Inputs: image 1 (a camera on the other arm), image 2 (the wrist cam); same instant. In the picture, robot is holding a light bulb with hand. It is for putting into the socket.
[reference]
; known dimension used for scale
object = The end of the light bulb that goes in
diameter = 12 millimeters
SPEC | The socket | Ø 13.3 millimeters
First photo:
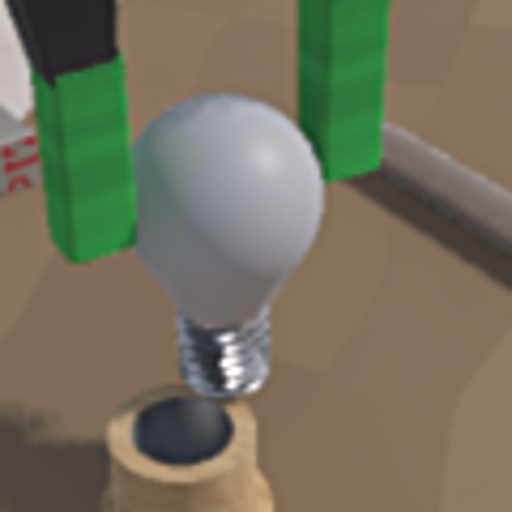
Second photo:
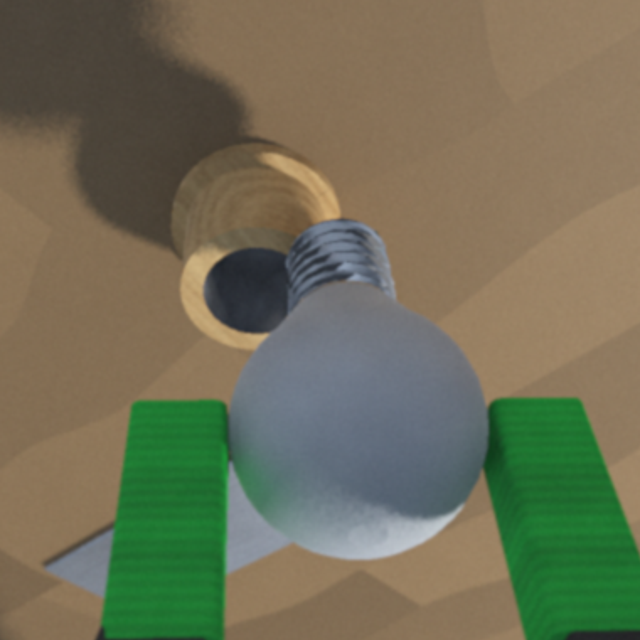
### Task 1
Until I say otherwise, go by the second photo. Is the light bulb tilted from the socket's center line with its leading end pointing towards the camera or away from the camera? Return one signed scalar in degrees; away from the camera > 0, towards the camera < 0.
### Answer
0.0
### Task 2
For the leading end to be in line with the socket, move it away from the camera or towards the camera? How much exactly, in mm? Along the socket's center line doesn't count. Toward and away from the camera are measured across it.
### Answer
away, 5 mm
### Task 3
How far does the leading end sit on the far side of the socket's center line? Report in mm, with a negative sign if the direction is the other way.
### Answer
-5
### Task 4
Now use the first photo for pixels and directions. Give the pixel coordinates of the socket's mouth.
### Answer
(182, 430)
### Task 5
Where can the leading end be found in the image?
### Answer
(224, 370)
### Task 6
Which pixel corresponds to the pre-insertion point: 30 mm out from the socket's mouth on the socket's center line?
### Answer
(171, 233)
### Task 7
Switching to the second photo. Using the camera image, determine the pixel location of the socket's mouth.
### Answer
(256, 293)
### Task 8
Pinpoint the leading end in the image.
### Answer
(336, 260)
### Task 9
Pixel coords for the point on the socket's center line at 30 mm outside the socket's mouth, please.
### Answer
(258, 485)
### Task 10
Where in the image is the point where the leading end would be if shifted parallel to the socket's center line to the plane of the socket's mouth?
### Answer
(335, 251)
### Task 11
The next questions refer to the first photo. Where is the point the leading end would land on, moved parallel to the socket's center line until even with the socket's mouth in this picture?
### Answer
(224, 380)
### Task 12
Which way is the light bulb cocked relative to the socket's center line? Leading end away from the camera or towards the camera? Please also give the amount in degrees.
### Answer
0.0 deg
